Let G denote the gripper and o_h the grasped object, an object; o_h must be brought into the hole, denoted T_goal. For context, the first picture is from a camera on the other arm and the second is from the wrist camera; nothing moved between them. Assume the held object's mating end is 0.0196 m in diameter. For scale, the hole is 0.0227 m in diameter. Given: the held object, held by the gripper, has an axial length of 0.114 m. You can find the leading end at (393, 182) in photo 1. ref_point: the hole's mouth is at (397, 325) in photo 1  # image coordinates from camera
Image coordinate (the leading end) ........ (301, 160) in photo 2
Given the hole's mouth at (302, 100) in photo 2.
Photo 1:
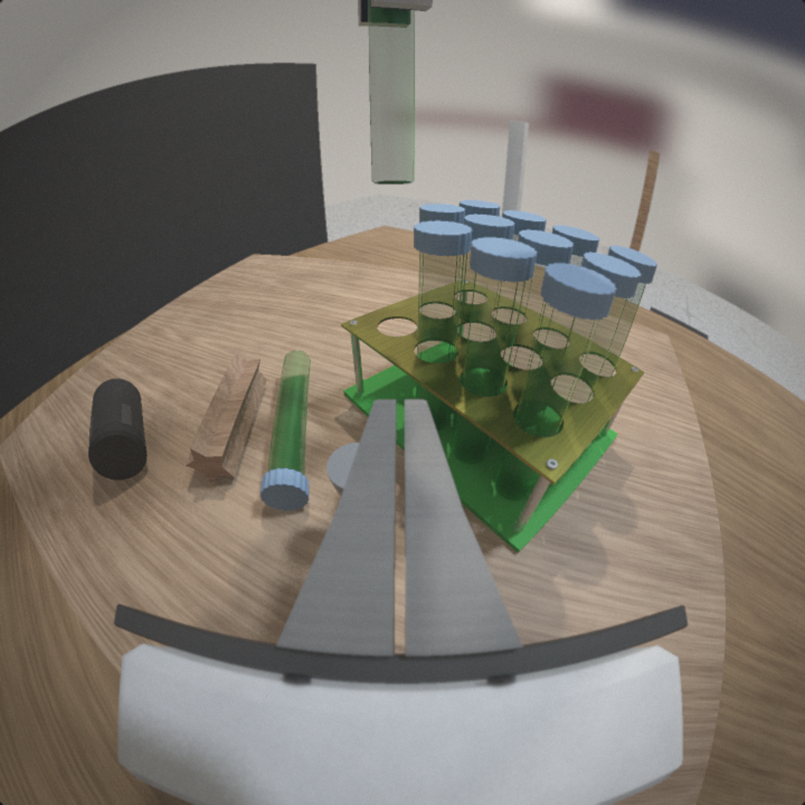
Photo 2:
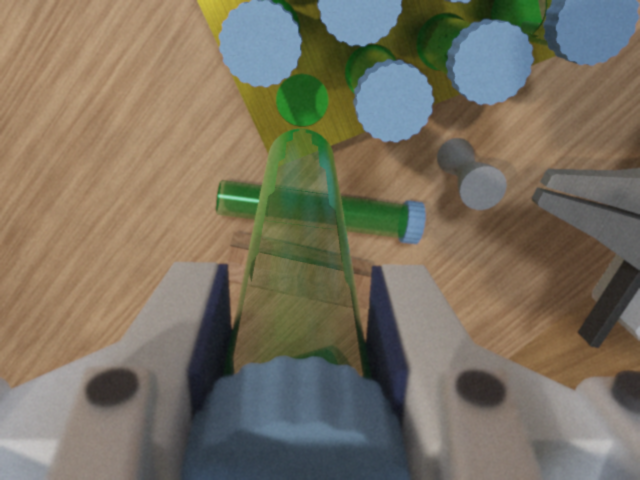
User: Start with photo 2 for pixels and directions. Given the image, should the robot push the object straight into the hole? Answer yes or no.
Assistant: Yes. It's lined up and straight, so slide it straight in.
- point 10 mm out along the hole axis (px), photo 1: (396, 310)
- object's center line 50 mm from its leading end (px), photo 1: (392, 80)
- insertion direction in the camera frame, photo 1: [0.00, 0.74, 0.68]
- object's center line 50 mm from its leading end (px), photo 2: (299, 233)
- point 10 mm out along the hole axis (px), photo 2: (302, 105)
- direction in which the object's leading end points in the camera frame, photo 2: [-0.03, -0.44, 0.90]
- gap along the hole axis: 79.7 mm
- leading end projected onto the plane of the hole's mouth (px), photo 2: (302, 103)
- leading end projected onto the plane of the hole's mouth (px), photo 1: (395, 326)
